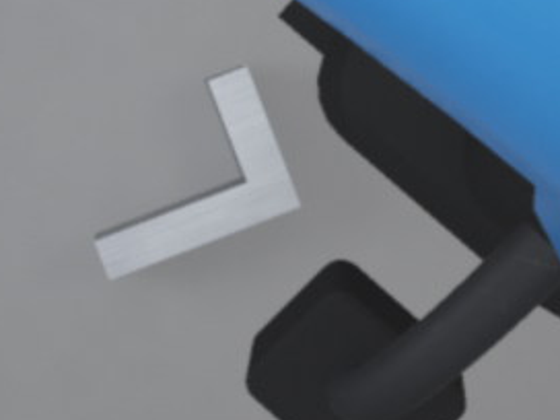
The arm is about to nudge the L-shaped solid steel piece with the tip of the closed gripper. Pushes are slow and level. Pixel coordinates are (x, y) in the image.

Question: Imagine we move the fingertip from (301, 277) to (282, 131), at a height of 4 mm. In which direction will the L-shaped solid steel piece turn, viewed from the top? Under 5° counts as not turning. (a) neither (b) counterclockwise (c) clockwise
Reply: b
